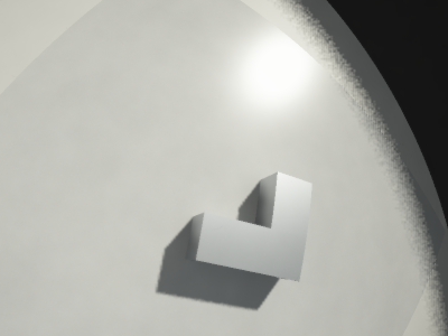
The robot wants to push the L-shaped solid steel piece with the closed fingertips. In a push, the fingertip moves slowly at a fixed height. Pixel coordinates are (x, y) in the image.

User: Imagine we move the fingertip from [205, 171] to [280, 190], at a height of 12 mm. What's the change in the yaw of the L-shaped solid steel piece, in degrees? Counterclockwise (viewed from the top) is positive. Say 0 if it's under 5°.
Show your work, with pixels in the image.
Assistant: In the image, it goes mostly right.
The center of mass is at [260, 234].
The push's line passes above the center of mass.
Pushing right, above the center of mass, turns it clockwise.
Answer: -19
